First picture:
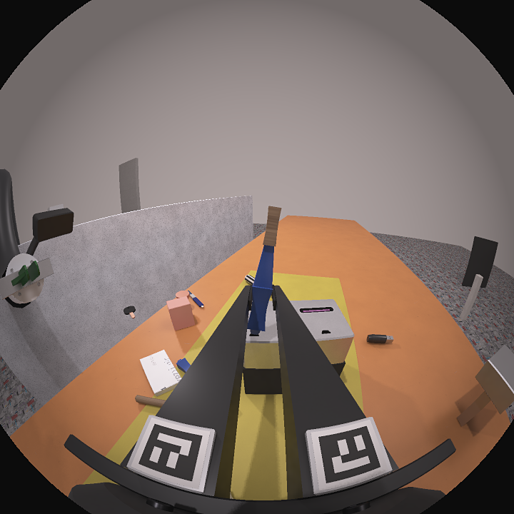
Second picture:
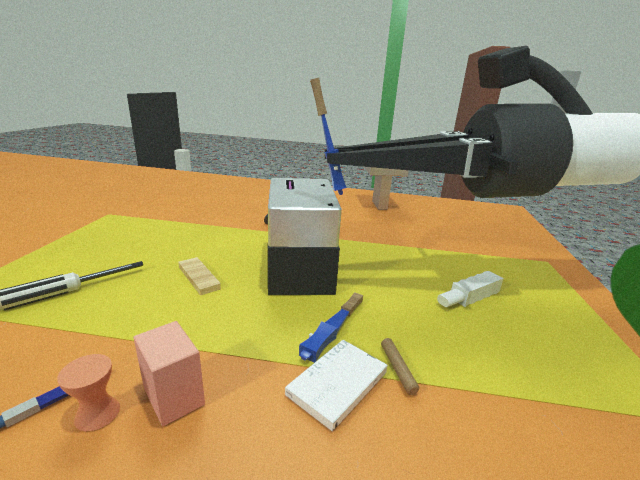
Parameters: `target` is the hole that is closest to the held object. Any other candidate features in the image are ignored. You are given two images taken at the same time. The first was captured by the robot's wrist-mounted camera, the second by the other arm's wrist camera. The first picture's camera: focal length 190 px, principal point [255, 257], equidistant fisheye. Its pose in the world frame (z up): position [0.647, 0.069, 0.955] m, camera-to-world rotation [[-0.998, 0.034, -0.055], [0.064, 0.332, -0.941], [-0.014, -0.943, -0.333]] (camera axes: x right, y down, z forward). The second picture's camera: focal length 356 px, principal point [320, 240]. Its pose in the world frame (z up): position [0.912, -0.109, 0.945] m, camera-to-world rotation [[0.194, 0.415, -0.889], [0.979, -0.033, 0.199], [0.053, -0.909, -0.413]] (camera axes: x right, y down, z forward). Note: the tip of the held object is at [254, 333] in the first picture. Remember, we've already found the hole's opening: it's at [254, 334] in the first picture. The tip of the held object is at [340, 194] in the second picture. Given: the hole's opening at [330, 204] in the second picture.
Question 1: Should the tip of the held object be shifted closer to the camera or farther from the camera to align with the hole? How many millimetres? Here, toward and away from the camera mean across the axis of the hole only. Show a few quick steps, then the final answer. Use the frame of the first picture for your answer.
The first picture: lower end at [254, 333], hole at [254, 334]
The second picture: lower end at [340, 194], hole at [330, 204]
Let g be the gap along the axis, d the offset away from the first picture's camera, and s the offset to the right in the first picture
s ≈ 0.2 mm
In the first picture it looks 0.6 mm out along the axis: 0.73 g + 0.68 d = 0.6
In the second picture it looks 8.1 mm across the axis (right is positive): -0.98 d - 0.2 s = 8.1
Solving: g = 8.6 mm, d = -8.3 mm
So: farther, 8.3 mm
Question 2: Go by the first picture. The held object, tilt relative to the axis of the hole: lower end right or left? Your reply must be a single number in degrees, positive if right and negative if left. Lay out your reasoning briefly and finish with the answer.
Lower end at [254, 333]
50 mm back along its center line: [265, 265]
If it were straight, that would be at [253, 270]
The difference has a component of 13.7 px right
At about 1.6 px/mm, that's 13.7 / 1.6 = 8.6 mm
Its tail end leans asin(8.6 / 50) = 10° that way, so its lower end points left
So: -10
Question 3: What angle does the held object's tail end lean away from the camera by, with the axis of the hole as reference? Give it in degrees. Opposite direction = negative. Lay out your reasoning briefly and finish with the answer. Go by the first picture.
If it were straight, the held object would be seen about 47° from end-on
It's seen about 63° from end-on
Its tail end leans 63 - 47 = 16° farther from the camera, so its lower end points closer to the camera
So: 16
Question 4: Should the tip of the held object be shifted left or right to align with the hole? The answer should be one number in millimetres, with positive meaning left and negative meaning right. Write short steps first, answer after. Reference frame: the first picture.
Lower end at [254, 333], hole at [254, 334]
Gap along the axis ≈ 8.5 mm
Pushed straight in, it lands at [254, 341]
Its miss has a component of 0.3 px right
Scale that way ≈ 1.32 px/mm
Offset = 0.3 / 1.32 = 0.2 mm
So: 0.2
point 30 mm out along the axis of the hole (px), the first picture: [253, 302]
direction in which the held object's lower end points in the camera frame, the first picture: [-0.15, 0.99, 0.06]
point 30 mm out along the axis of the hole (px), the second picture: [332, 168]
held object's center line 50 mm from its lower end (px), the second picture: [326, 132]
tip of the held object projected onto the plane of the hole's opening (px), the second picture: [340, 204]
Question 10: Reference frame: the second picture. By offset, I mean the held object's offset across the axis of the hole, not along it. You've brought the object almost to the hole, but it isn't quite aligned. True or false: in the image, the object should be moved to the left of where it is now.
True
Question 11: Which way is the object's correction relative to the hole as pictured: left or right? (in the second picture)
Left
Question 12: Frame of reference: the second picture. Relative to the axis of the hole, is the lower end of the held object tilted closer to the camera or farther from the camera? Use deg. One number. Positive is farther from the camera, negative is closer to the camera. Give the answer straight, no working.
-7
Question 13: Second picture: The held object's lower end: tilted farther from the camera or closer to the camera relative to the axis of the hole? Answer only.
closer
